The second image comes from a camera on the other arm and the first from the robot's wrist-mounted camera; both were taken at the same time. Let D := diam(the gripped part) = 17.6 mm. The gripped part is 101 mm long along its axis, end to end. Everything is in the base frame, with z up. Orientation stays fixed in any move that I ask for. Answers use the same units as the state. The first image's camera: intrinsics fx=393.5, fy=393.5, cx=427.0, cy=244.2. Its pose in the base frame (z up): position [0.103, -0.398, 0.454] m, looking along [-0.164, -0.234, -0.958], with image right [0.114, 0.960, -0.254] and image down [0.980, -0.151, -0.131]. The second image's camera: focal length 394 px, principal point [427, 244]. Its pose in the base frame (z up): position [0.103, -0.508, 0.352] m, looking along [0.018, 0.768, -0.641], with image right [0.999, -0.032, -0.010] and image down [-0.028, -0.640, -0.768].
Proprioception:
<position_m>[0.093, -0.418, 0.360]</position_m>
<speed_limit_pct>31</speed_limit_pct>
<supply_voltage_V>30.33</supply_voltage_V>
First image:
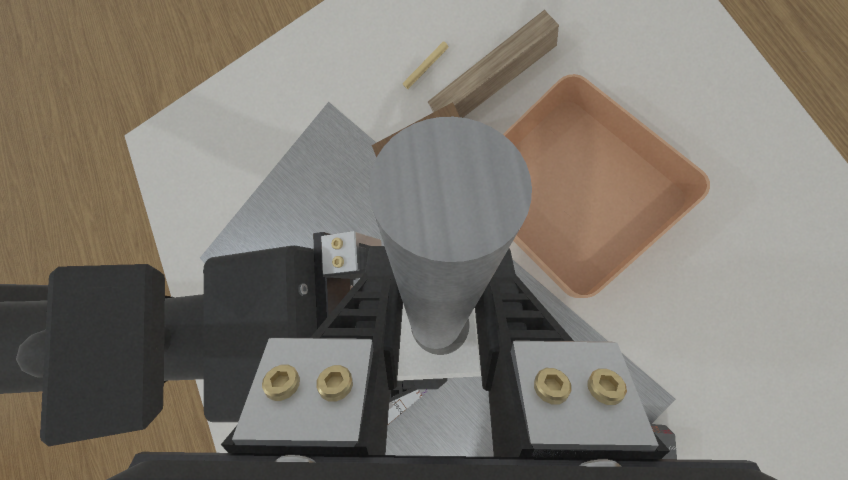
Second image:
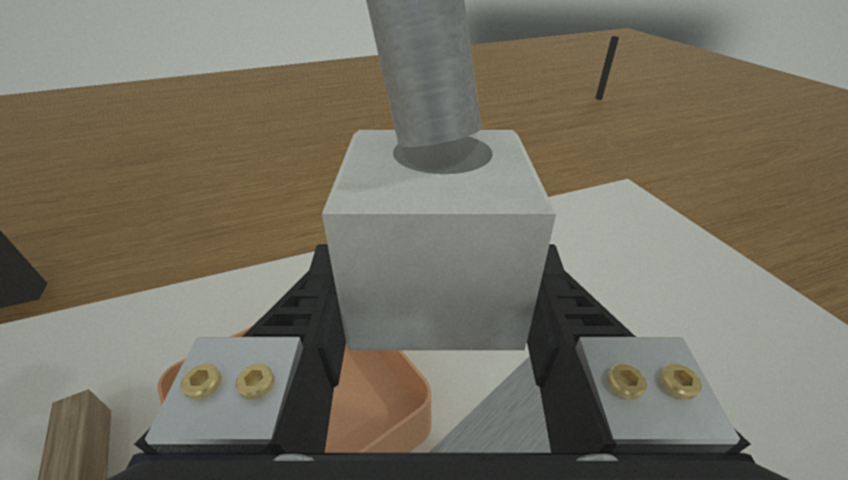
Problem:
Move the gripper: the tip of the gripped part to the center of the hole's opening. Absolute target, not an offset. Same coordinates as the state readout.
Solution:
[0.094, -0.418, 0.356]

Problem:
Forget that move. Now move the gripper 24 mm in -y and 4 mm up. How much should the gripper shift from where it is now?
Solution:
[0.000, -0.024, 0.004]
